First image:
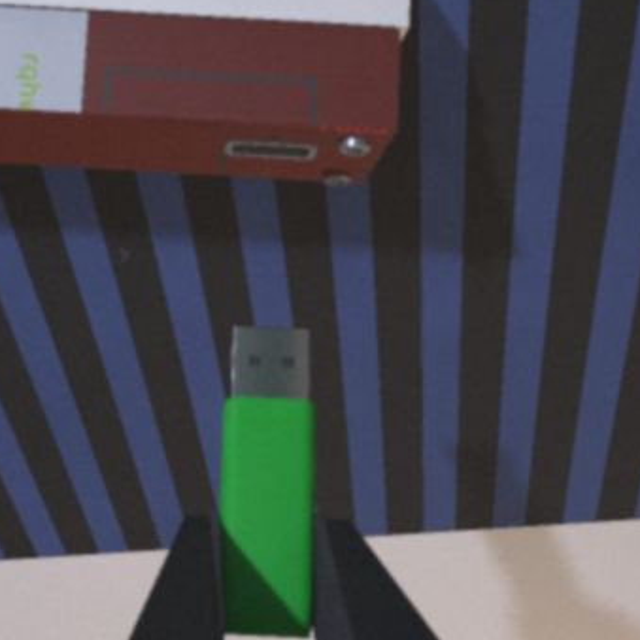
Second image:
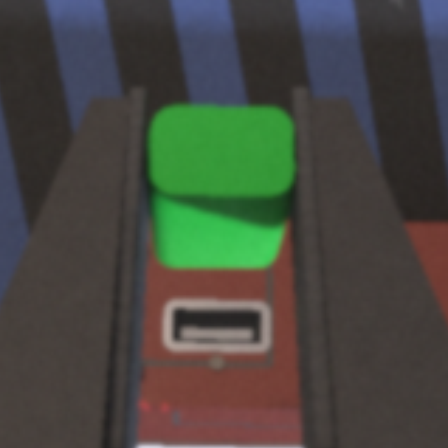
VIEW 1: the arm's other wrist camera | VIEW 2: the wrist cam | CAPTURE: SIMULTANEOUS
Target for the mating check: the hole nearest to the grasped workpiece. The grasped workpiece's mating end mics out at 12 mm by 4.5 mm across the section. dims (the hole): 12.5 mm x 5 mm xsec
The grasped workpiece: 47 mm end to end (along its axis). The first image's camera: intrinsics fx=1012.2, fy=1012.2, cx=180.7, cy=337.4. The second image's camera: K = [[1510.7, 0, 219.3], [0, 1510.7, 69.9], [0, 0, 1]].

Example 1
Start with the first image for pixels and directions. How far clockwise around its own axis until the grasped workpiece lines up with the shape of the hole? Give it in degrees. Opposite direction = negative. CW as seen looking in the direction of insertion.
+1

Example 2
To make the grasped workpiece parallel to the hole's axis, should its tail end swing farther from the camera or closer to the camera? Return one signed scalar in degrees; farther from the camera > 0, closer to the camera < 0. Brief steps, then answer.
If it were straight, the grasped workpiece would be seen about 82° from end-on
It's seen about 72° from end-on
Its tail end leans 82 - 72 = 10° closer to the camera, so its leading end points farther from the camera
Answer: +10

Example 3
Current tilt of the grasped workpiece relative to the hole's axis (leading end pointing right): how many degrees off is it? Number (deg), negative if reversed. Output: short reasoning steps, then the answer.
Leading end at x=270, y=331
30 mm back along its center line: x=266, y=520
If it were straight, that would be at x=261, y=521
The difference has a component of 4.5 px right
At about 6.55 px/mm, that's 4.5 / 6.55 = 0.7 mm
Its tail end leans asin(0.7 / 30) = 1° that way, so its leading end points left
Answer: -1

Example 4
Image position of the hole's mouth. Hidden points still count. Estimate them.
x=270, y=150

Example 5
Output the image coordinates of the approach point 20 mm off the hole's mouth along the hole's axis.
x=265, y=270

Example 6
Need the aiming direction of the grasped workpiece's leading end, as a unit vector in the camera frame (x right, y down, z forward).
[0.05, -0.96, 0.29]

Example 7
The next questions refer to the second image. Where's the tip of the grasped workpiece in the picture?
x=213, y=249

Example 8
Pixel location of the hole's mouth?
x=217, y=326

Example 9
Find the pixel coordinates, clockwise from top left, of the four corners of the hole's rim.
x=172, y=307, x=262, y=309, x=262, y=344, x=171, y=342

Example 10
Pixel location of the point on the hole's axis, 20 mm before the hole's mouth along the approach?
x=222, y=276

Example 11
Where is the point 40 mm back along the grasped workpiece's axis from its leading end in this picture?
x=220, y=168

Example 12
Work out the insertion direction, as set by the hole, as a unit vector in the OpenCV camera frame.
[-0.03, 0.46, 0.89]

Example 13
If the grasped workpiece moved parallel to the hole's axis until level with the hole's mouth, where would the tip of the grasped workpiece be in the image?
x=207, y=326

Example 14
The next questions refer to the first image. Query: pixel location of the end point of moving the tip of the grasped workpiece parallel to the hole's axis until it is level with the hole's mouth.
x=278, y=150
